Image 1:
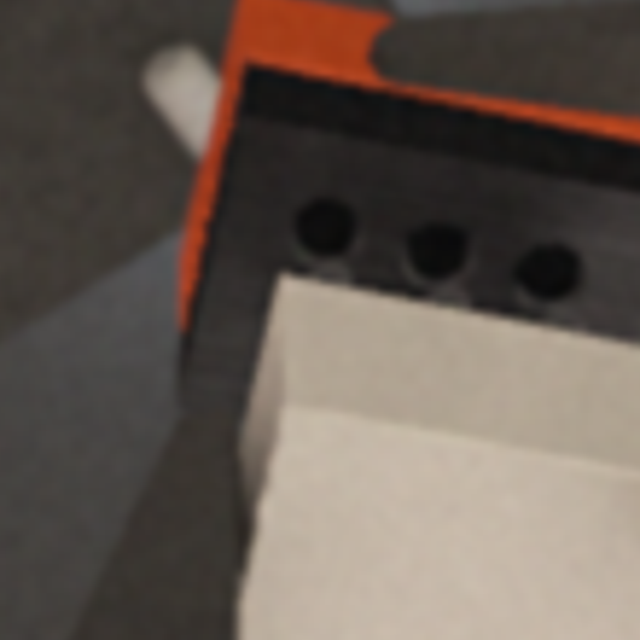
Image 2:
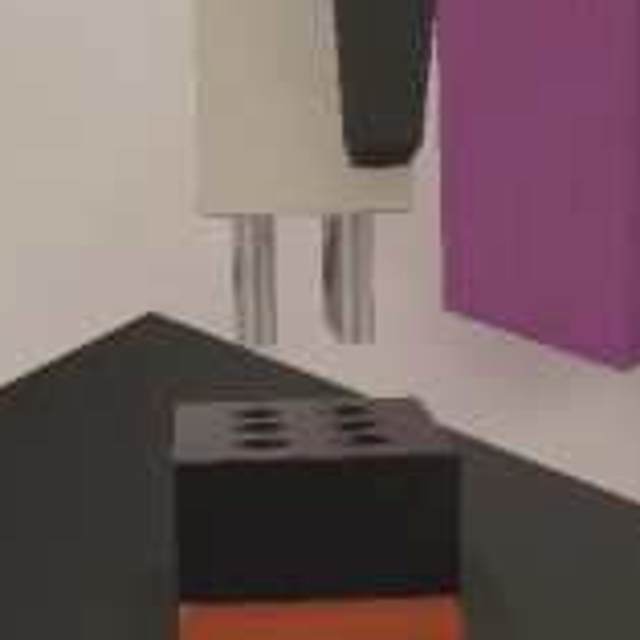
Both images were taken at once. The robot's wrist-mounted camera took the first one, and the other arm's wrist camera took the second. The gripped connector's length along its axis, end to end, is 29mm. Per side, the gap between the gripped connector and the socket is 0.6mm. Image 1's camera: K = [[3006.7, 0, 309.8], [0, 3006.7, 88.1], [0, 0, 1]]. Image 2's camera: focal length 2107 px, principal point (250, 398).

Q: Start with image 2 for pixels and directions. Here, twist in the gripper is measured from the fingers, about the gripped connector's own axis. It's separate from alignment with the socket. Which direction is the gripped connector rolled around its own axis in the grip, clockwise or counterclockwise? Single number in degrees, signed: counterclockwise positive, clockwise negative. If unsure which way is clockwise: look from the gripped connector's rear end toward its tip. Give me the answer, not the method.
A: -15
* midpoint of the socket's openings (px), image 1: (425, 307)
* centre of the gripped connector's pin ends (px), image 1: (432, 359)
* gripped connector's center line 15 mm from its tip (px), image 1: (446, 462)
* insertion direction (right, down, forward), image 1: [-0.03, -0.34, 0.94]
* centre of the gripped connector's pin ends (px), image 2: (301, 332)
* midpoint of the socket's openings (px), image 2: (305, 426)
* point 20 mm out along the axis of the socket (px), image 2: (300, 192)
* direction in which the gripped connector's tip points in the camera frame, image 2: [0.03, 0.99, 0.14]
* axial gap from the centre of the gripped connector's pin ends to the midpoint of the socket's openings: 8.1 mm
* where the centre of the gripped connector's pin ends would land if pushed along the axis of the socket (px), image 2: (303, 426)
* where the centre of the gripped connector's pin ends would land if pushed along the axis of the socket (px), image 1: (424, 310)
